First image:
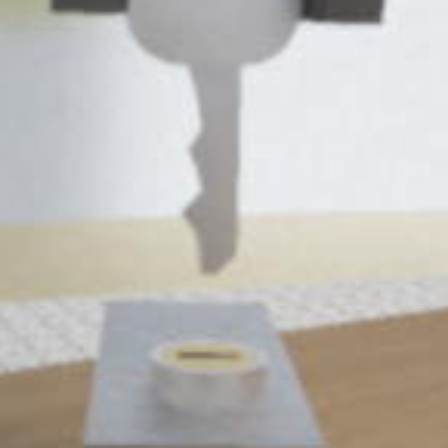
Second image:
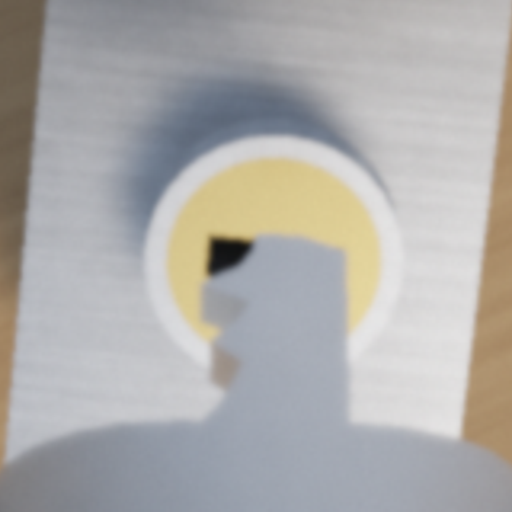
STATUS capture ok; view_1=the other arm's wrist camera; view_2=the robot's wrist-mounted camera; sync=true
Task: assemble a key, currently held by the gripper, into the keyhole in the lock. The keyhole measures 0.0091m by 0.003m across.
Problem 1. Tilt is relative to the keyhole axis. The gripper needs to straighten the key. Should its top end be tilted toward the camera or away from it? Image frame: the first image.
away

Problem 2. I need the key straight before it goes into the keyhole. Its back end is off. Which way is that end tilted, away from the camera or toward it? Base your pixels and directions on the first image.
Toward the camera.

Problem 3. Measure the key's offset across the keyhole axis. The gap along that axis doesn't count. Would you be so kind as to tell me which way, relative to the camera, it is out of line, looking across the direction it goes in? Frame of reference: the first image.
Away from the camera

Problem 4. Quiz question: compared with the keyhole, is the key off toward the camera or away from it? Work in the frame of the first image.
Away from it
